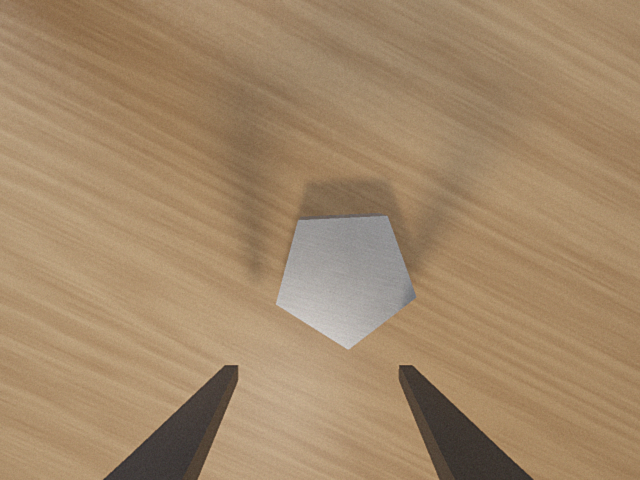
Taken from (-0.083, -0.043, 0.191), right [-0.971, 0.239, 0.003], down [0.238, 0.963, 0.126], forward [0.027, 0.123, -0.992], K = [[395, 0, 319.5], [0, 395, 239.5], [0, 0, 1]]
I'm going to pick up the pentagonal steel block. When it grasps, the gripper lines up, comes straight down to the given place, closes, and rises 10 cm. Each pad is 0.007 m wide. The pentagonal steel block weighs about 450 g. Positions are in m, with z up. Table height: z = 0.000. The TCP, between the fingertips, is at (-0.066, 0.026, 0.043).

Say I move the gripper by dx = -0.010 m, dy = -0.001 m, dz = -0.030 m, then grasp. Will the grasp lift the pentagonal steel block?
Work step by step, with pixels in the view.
Open fingertips: (270, 335) and (405, 335)
Their height above the table: 0.013 m
Way in: clear.
The fingers overlap it by 0.010 m from their tips.
They only catch its edge, so the first finger pushes it aside.
Answer: No
